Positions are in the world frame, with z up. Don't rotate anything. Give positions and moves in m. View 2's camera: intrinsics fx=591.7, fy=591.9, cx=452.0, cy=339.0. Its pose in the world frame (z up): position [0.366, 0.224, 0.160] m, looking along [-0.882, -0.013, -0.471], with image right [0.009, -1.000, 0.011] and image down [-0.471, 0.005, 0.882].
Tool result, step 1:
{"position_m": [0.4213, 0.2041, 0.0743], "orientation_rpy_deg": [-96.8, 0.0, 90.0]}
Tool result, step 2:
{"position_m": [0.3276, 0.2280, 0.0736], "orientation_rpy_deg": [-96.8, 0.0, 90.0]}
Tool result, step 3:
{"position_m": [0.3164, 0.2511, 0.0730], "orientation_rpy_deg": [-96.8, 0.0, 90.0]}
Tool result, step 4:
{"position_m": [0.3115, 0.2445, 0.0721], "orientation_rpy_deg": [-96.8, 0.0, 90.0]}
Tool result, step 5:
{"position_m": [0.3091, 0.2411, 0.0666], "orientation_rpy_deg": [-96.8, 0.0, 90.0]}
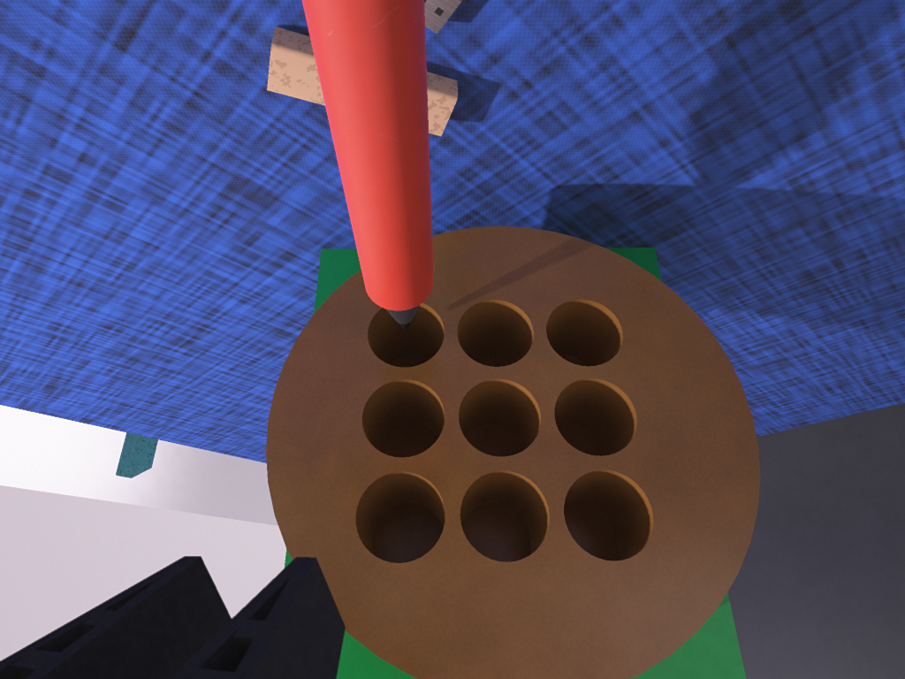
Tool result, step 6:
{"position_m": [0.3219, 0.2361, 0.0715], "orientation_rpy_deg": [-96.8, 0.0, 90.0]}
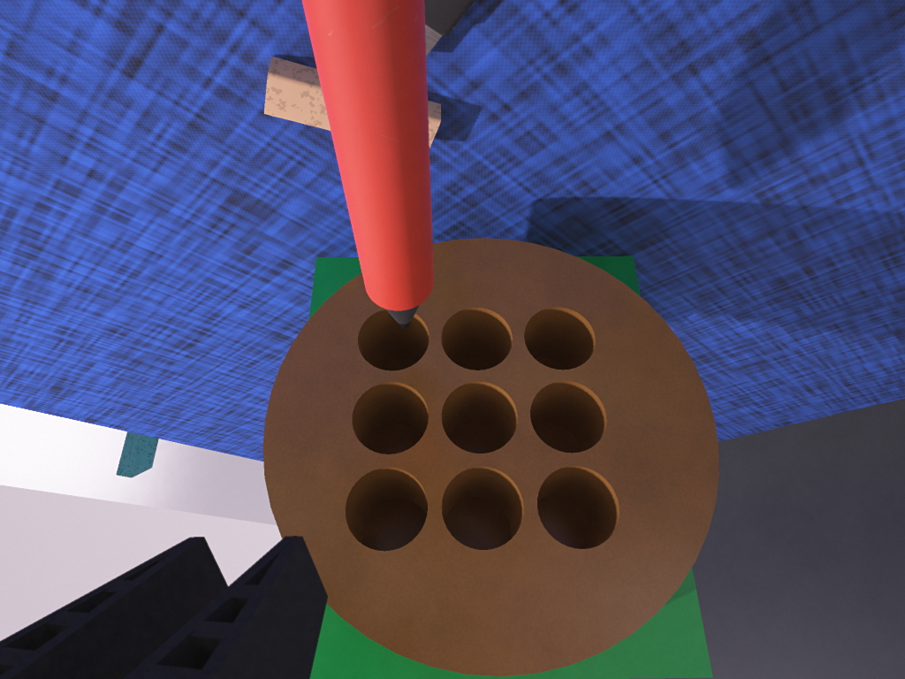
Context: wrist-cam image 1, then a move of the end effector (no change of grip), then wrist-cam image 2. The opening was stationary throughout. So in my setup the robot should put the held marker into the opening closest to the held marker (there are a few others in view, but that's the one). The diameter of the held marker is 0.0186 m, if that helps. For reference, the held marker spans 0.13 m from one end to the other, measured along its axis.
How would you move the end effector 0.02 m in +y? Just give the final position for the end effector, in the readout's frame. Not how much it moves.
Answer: [0.3219, 0.2561, 0.0715]

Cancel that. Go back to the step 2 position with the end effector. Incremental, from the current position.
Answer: [0.0057, -0.0081, 0.0021]
